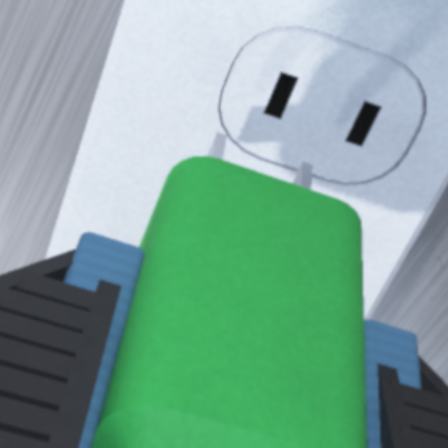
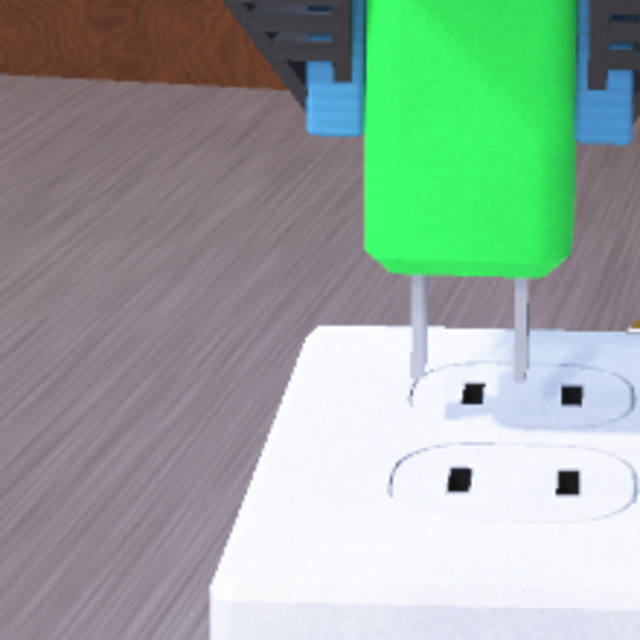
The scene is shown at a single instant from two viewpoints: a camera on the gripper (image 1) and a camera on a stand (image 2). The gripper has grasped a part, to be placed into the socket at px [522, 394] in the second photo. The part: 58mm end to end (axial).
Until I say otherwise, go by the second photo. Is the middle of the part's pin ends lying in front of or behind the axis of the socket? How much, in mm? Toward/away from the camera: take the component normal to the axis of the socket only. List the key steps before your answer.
The second photo: tip at (469, 373), socket at (522, 394)
The first photo: tip at (257, 163), socket at (322, 110)
Let g be the gap along the axis, d the offset away from the second photo's camera, and s the offset to the right in the second photo
s ≈ -6.7 mm
In the second photo it looks 2.5 mm out along the axis: 0.93 g + 0.35 d = 2.5
In the first photo it looks 8.0 mm out along the axis: 0.53 g - 0.81 d + 0.25 s = 8.0
Solving: g = 5.8 mm, d = -8.2 mm
Final answer: In front, 8.2 mm
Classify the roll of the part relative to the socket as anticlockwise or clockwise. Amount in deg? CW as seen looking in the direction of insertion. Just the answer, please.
Clockwise, 1°
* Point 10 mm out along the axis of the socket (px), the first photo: (320, 149)
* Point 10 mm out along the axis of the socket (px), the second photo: (524, 320)
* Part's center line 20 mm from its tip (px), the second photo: (472, 219)
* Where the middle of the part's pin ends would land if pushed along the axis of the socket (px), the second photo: (469, 417)
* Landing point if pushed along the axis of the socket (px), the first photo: (260, 141)
